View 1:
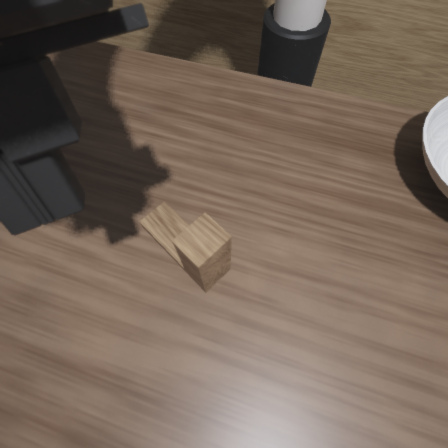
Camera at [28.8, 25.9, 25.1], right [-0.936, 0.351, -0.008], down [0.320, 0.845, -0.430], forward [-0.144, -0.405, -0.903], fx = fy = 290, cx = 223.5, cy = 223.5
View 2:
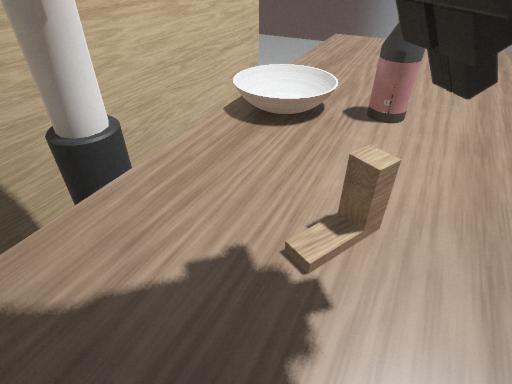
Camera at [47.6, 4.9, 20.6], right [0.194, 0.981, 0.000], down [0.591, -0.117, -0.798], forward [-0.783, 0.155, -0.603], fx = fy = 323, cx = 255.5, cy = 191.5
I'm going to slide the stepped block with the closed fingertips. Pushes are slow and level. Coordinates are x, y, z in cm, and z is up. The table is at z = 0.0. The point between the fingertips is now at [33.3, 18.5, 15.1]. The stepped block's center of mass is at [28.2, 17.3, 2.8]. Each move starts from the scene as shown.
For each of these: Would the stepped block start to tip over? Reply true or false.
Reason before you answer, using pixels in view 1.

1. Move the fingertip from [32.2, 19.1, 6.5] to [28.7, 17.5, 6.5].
Center of mass: [195, 250]
Path: [141, 274] to [184, 237]
The push is 6.5 cm up, and the edge of the base is 1.5 cm past the center of mass.
Tipping takes table friction over about 0.2, and most tables have more.
Answer: true

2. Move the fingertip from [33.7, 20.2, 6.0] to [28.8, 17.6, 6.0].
Center of mass: [195, 250]
Path: [123, 301] to [184, 241]
The push is 6.0 cm up, and the edge of the base is 1.5 cm past the center of mass.
Tipping takes table friction over about 0.2, and most tables have more.
Answer: true

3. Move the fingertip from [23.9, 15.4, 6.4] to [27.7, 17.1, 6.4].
Center of mass: [195, 250]
Path: [238, 192] to [197, 227]
The push is 6.4 cm up, and the edge of the base is 1.5 cm past the center of mass.
Tipping takes table friction over about 0.2, and most tables have more.
Answer: true

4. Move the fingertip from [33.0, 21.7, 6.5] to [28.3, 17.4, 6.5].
Center of mass: [195, 250]
Path: [138, 318] to [190, 233]
The push is 6.5 cm up, and the edge of the base is 1.7 cm past the center of mass.
Tipping takes table friction over about 0.3, and most tables have more.
Answer: true
